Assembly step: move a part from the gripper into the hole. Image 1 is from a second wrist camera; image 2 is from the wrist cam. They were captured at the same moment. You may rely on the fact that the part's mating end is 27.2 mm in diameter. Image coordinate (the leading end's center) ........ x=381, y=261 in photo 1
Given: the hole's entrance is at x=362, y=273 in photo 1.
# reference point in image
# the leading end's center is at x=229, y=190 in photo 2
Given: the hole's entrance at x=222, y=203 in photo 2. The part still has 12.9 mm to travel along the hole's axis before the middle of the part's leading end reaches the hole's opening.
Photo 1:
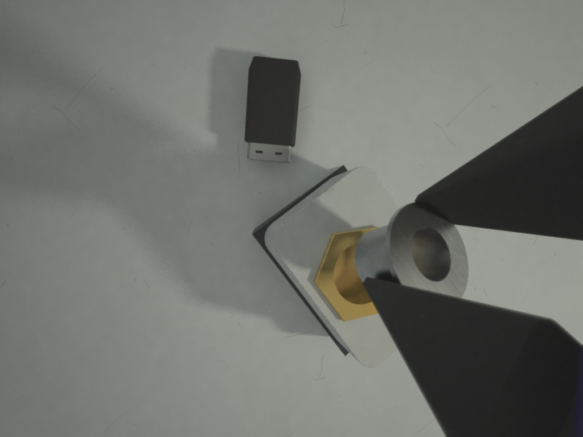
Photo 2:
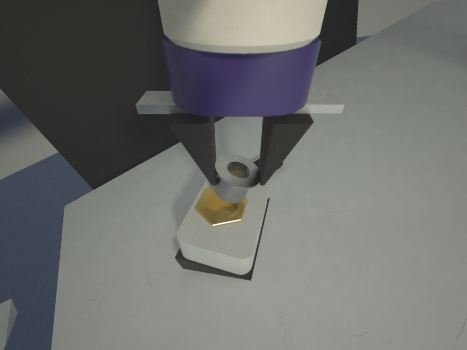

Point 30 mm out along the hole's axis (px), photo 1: x=406, y=289
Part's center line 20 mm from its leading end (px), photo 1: x=422, y=255
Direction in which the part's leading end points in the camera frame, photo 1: [-0.41, 0.25, 0.88]
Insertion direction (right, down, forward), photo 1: [-0.26, 0.01, 0.97]
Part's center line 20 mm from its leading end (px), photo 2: x=237, y=173
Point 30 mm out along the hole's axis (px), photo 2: x=220, y=178
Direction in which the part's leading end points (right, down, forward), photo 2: [-0.29, 0.71, 0.64]
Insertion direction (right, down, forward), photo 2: [0.00, 0.74, 0.68]
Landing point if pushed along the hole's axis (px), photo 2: x=229, y=200
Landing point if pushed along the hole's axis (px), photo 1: x=365, y=257
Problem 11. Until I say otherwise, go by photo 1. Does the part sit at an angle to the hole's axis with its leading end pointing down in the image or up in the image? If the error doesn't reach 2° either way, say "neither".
Down
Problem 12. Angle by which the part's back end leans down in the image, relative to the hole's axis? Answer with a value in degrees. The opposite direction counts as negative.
-16.1
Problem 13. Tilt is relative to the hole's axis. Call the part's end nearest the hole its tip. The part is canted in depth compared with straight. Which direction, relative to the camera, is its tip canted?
Toward the camera
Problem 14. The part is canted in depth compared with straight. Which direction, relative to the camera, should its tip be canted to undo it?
Away from the camera
